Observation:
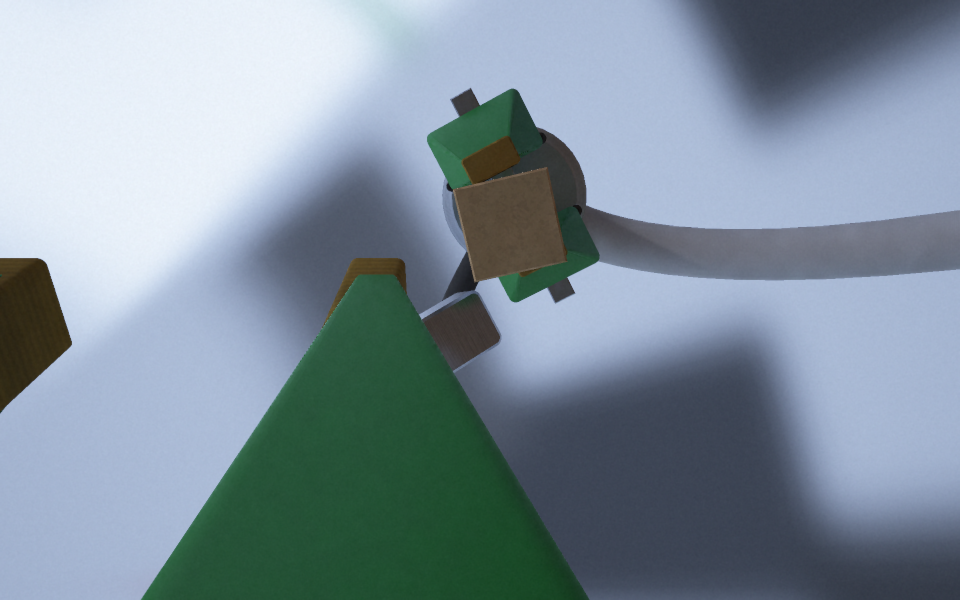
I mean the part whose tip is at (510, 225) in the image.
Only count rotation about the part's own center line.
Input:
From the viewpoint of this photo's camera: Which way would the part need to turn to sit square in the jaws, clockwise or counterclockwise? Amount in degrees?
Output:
15° counterclockwise
